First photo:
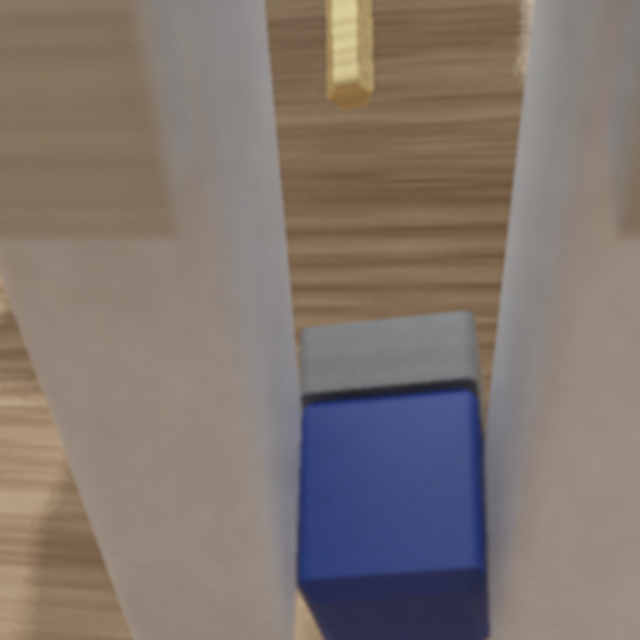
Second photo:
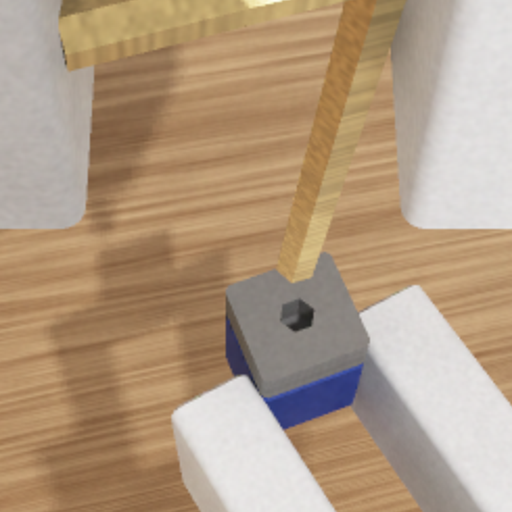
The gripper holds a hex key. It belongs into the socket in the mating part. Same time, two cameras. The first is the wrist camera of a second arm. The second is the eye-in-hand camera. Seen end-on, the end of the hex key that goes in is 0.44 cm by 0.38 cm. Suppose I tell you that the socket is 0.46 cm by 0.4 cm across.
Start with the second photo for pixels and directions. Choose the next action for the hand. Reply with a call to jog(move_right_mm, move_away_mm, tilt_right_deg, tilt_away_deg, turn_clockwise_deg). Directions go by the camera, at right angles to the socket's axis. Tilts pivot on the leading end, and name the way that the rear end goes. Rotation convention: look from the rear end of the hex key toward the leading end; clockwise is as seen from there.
jog(0.9, 5.3, -3, 5, -4)
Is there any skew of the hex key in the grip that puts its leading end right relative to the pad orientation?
No
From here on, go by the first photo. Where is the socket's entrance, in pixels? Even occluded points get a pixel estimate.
(396, 368)
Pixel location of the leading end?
(350, 96)
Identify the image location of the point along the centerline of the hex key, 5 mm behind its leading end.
(349, 49)
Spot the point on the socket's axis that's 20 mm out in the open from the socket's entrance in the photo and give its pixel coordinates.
(394, 181)
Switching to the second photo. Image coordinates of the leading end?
(295, 264)
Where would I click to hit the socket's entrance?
(297, 315)
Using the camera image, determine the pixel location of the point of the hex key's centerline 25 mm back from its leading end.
(323, 173)
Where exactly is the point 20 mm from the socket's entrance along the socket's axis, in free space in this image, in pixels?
(306, 246)
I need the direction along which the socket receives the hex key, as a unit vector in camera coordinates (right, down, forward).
[0.01, 0.43, 0.90]
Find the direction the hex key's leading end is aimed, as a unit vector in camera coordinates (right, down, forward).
[-0.03, 0.34, 0.94]
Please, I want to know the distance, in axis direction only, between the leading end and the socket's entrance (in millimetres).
26
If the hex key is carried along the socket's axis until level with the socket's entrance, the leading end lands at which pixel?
(285, 354)
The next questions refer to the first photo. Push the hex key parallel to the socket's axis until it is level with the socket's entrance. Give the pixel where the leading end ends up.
(349, 343)
